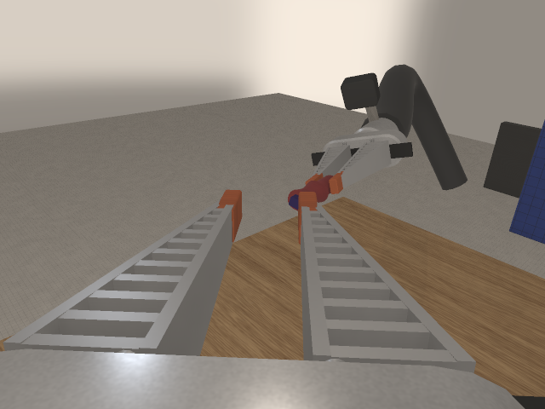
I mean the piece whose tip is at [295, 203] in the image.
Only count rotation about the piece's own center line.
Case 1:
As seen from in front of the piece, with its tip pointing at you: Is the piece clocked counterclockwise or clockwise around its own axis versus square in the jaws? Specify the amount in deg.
30° clockwise

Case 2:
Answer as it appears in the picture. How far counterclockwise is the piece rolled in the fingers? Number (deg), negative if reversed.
-30

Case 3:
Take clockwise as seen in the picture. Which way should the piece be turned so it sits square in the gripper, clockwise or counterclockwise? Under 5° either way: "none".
counterclockwise
